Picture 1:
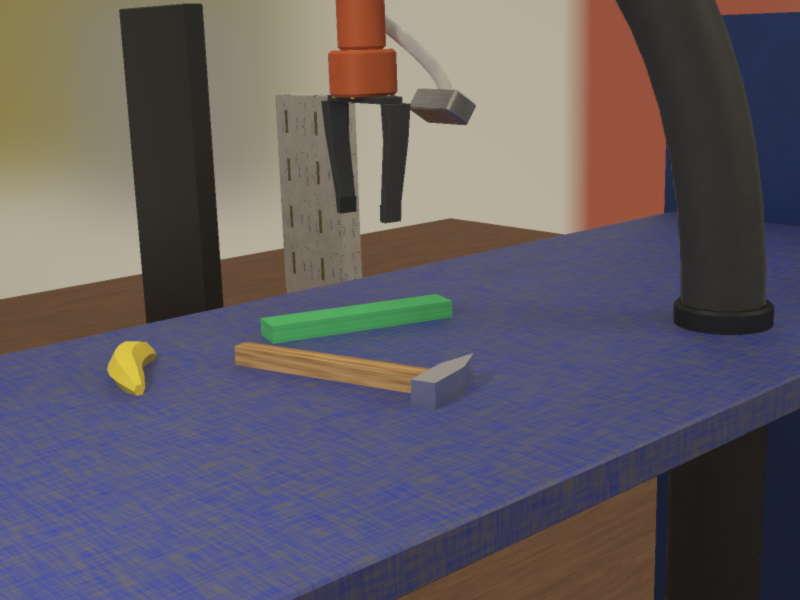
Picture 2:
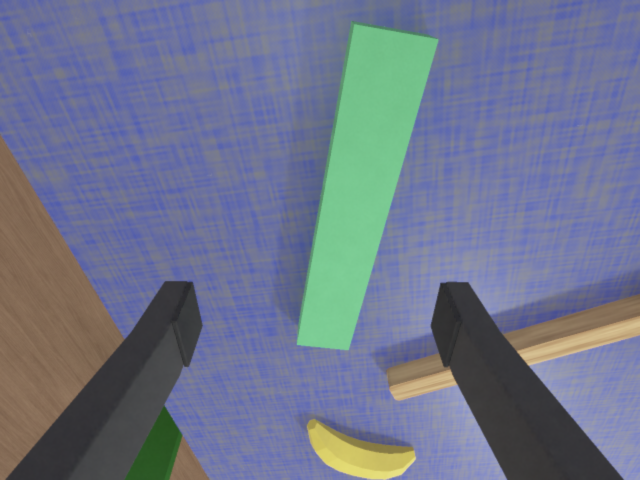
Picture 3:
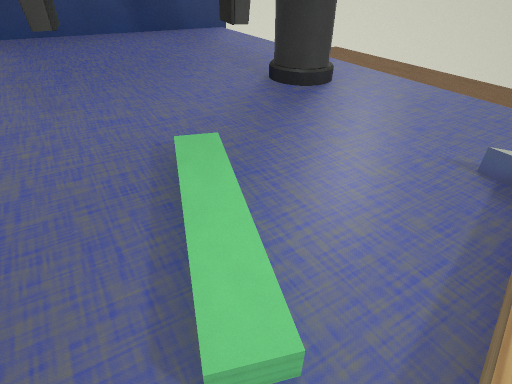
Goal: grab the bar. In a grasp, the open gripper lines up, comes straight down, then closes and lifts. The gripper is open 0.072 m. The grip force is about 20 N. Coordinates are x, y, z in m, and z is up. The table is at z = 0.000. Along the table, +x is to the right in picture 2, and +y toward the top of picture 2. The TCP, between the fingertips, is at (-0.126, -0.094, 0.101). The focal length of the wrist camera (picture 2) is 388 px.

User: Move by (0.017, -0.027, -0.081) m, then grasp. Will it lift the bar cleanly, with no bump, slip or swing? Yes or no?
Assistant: No

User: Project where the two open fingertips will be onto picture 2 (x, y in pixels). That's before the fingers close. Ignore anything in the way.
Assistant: (280, 235) and (419, 235)
